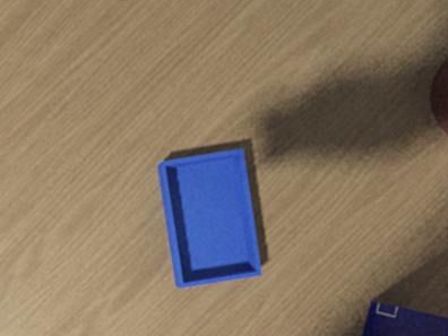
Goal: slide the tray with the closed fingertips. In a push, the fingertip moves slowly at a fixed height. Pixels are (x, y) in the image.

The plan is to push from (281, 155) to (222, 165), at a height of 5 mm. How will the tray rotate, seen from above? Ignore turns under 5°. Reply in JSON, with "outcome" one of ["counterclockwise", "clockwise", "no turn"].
{"outcome": "counterclockwise"}
